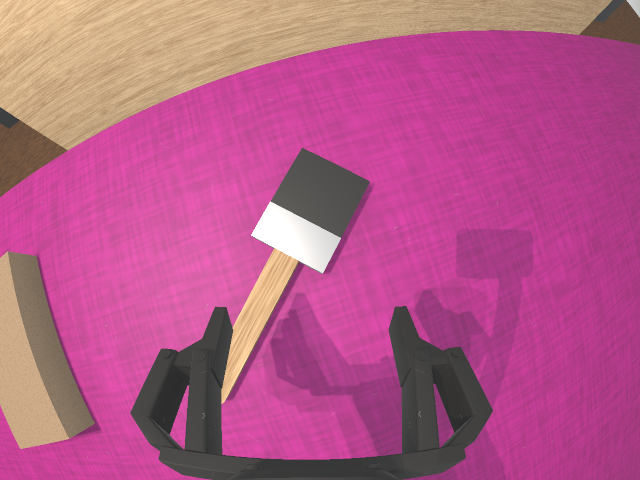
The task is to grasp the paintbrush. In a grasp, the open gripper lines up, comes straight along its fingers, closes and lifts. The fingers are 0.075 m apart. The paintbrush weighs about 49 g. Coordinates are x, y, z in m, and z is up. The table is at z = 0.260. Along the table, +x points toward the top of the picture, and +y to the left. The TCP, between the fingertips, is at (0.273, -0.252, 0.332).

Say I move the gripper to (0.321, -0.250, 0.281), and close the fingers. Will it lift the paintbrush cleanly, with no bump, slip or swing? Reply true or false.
false
